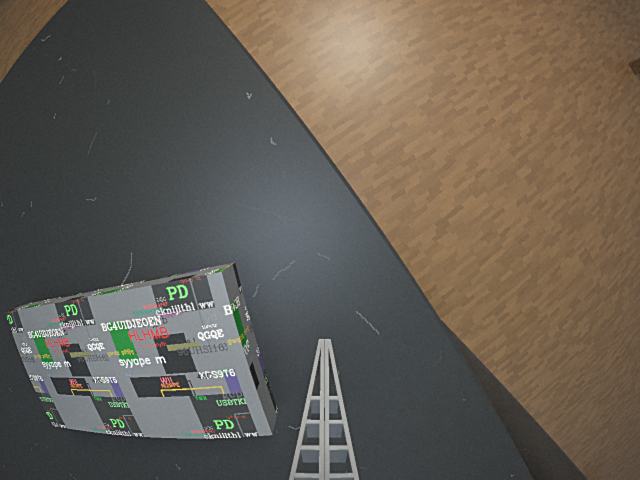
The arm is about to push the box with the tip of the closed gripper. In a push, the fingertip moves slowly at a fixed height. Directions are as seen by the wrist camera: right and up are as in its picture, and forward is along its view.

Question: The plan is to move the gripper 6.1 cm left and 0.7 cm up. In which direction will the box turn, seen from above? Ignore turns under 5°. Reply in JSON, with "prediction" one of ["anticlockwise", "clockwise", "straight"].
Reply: {"prediction": "anticlockwise"}

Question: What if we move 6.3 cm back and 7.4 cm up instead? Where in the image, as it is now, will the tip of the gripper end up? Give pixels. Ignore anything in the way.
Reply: [328, 125]

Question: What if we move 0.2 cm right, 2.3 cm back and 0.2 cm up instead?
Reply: [331, 359]
